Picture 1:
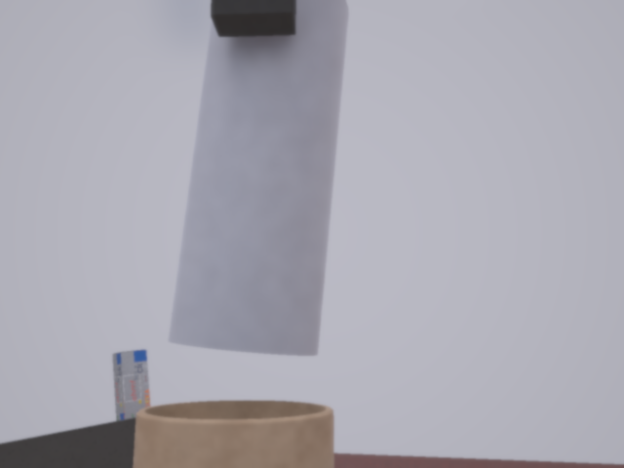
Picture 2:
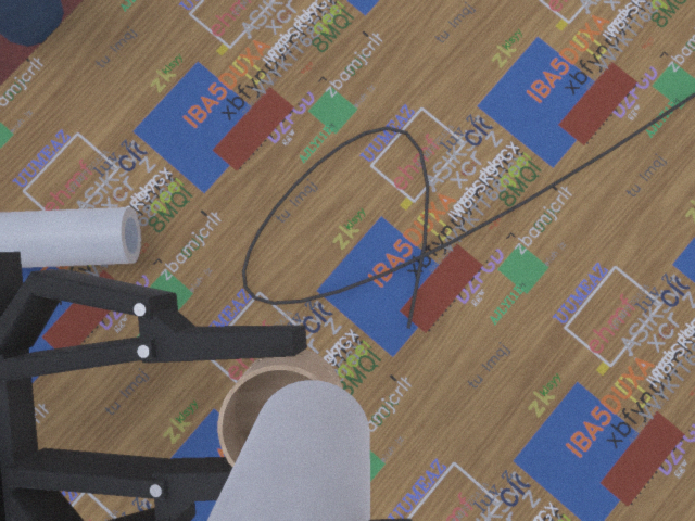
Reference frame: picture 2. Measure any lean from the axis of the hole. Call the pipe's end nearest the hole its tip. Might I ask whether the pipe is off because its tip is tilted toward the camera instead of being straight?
Yes
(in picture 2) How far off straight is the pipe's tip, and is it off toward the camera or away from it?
6°, toward the camera
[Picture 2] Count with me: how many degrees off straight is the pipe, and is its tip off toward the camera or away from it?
6 degrees, toward the camera.
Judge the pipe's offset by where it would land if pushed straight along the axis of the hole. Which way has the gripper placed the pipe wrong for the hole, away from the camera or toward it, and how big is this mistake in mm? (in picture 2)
Toward the camera, 4.2 mm.
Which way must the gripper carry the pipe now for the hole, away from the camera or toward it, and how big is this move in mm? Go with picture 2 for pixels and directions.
Away from the camera, 4.2 mm.
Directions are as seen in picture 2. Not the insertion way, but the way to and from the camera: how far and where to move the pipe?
4.2 mm farther from the camera
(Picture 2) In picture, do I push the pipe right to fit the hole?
No
